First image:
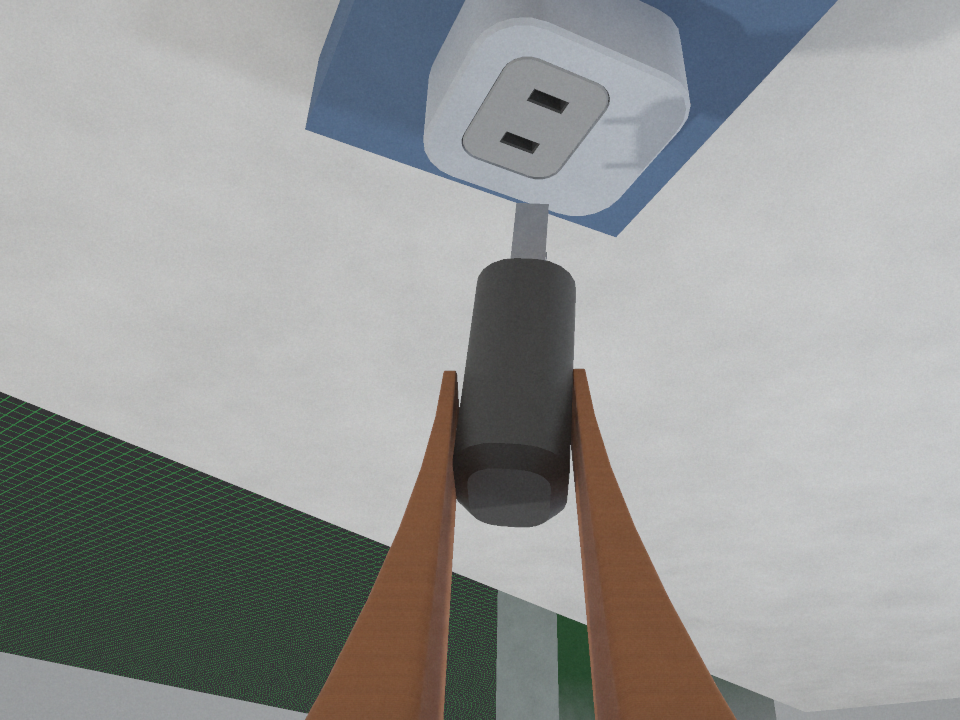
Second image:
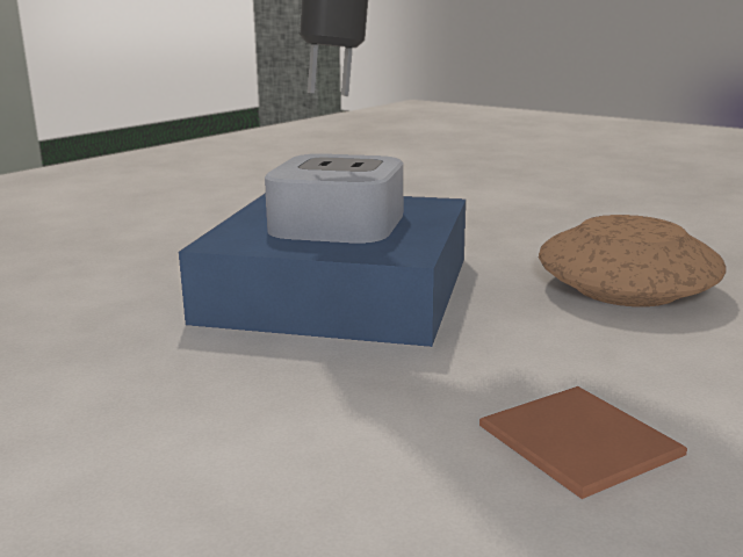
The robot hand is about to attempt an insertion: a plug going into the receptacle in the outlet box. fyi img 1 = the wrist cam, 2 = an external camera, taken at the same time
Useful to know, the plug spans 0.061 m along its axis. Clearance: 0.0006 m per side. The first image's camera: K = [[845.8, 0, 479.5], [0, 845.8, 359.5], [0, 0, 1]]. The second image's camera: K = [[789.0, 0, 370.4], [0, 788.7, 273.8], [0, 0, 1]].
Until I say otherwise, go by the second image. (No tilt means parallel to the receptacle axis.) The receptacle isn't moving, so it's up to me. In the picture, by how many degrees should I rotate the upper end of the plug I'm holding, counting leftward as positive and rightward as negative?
6°

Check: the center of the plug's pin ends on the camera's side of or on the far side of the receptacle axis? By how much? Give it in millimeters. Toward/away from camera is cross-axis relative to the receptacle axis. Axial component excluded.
0 mm

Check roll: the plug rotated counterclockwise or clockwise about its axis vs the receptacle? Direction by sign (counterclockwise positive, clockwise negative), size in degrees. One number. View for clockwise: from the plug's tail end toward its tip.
27

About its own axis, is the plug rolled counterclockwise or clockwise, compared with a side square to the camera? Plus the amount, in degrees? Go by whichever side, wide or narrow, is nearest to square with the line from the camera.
counterclockwise, 12°

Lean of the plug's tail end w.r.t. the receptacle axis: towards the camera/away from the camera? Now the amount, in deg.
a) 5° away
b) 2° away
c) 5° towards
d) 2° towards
a

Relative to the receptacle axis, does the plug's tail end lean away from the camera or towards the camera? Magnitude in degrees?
away, 5°
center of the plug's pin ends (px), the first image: (532,229)
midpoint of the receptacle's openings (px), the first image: (533,122)
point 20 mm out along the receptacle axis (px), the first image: (534,192)
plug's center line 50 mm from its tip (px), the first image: (514,437)
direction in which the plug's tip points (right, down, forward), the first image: [0.10, -0.78, 0.62]
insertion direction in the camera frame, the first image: [0.03, -0.85, 0.53]
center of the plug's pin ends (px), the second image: (328,94)
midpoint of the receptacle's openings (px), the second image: (341,164)
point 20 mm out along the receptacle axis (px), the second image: (339,110)
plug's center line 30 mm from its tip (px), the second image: (334,9)
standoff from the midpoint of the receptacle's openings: 26 mm
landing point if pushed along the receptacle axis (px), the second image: (329,164)
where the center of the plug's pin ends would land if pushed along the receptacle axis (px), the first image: (531,137)
